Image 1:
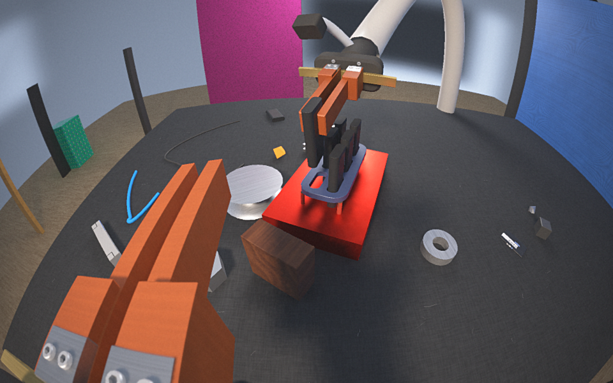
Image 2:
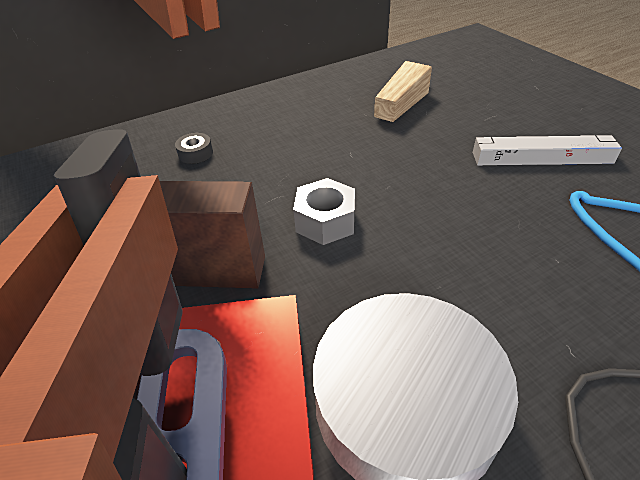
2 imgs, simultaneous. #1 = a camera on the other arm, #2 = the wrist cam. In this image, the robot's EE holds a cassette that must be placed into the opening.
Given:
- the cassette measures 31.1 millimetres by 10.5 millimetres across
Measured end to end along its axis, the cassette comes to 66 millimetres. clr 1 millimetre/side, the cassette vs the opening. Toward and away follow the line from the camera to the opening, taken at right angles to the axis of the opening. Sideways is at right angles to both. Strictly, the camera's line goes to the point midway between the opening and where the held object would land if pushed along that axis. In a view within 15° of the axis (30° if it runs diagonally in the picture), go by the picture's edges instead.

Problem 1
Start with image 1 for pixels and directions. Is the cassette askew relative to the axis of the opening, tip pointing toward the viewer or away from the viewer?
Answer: Away

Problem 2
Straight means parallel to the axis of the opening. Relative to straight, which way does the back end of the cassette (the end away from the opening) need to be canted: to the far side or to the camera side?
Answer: Far side

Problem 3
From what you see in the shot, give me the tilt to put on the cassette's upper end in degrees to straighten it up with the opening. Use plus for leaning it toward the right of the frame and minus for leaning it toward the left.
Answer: 4°

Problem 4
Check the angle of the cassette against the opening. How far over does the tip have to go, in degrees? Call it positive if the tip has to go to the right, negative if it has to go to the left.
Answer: -4°

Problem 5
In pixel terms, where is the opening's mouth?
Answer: (318, 179)

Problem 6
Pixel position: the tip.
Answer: (316, 158)

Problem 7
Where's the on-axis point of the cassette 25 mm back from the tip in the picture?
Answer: (314, 139)

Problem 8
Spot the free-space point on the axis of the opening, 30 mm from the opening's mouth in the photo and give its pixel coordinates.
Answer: (318, 156)

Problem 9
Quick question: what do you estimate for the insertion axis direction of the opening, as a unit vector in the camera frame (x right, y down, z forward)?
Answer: [0.02, 0.78, 0.63]

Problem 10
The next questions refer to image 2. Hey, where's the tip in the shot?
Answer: (161, 338)

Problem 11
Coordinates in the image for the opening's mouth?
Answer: (177, 385)

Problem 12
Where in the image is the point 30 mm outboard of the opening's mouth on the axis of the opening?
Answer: (153, 341)

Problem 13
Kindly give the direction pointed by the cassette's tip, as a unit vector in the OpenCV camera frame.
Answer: [0.06, 0.83, 0.55]

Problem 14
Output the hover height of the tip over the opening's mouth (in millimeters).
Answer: 28.6

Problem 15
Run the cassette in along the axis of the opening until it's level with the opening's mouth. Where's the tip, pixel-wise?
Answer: (183, 380)

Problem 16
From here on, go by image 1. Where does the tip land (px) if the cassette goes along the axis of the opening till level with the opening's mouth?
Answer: (316, 179)

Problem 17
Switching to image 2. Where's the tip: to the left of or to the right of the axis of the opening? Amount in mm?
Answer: 2.6 mm right

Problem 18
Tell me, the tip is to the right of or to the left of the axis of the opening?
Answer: Right

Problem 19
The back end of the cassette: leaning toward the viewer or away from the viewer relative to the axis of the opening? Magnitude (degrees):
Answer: 10° away

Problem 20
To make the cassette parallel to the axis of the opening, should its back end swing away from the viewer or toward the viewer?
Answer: Toward
